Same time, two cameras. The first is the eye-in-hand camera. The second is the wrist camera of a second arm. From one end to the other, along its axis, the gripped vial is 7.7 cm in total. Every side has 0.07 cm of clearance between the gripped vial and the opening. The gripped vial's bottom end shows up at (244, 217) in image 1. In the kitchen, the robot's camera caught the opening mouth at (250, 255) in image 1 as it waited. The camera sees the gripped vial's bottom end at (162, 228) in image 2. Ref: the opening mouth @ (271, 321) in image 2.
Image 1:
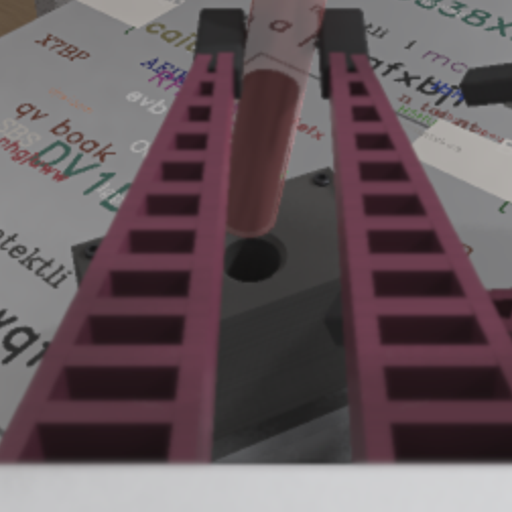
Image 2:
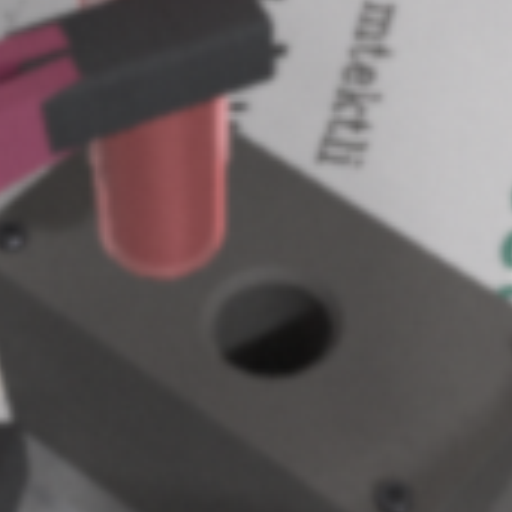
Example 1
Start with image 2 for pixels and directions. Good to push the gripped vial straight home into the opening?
Not yet. Swing the gripped vial's top 3 degrees to the left and 9 degrees further from the camera, pivoting on its bottom. Move the gripped vial 14.1 mm to the right and 4.1 mm further from the camera. Then guide it straight in.
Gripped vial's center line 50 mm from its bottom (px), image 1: (276, 61)
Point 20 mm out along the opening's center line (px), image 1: (249, 204)
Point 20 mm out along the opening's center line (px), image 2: (266, 237)
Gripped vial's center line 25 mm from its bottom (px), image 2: (158, 123)
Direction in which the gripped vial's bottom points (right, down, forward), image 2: [-0.10, 0.39, 0.91]
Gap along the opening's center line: 28.8 mm
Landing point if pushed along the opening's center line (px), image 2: (179, 352)
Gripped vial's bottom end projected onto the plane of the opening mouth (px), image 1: (246, 293)

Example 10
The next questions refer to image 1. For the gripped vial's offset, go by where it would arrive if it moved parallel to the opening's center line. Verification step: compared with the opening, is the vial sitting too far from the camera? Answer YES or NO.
NO

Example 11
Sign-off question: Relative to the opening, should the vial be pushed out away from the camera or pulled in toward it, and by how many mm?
Out away from the camera, 14.6 mm
